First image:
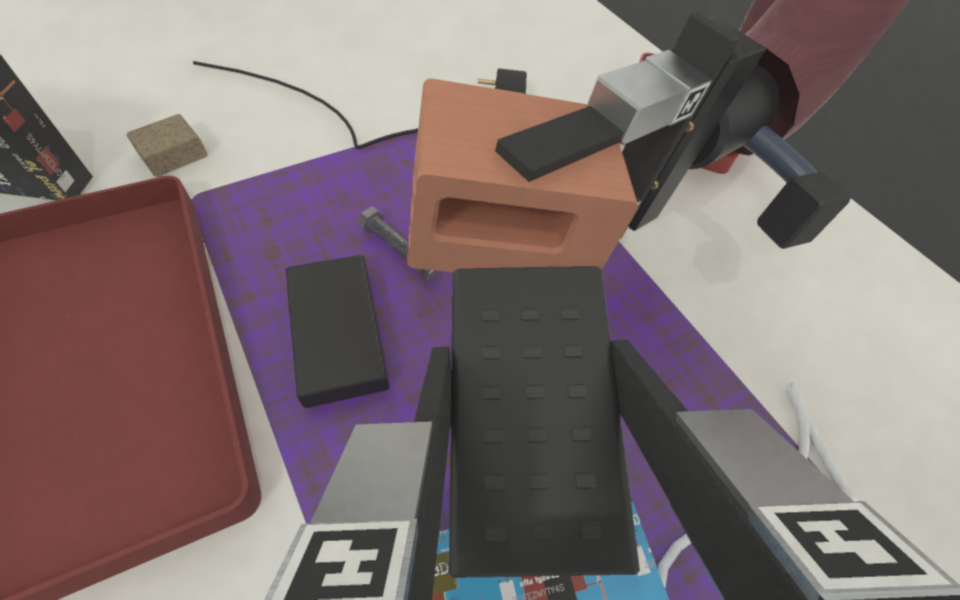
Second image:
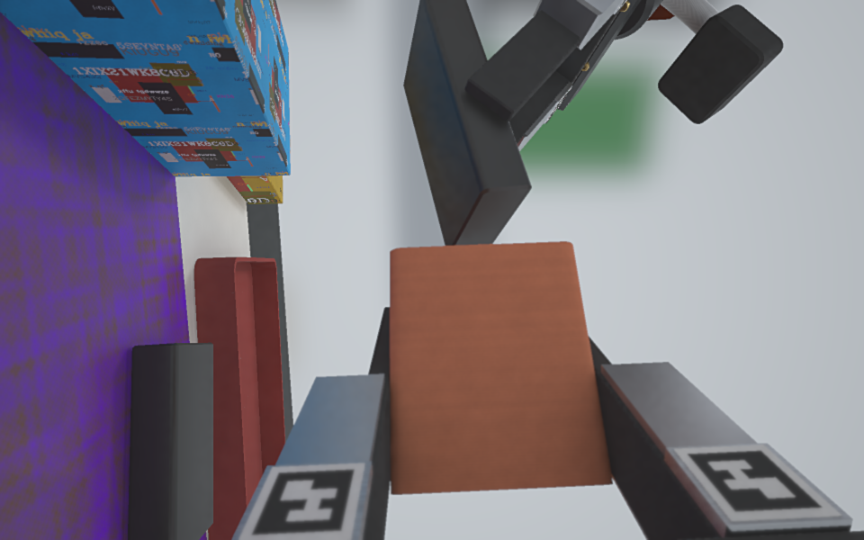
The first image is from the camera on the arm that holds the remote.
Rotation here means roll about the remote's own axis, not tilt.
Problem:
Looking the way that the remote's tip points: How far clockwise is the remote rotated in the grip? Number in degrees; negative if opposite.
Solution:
0
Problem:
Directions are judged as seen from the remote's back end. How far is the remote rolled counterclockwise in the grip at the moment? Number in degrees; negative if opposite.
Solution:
0
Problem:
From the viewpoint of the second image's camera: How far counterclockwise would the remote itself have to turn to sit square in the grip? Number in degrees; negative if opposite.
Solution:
0
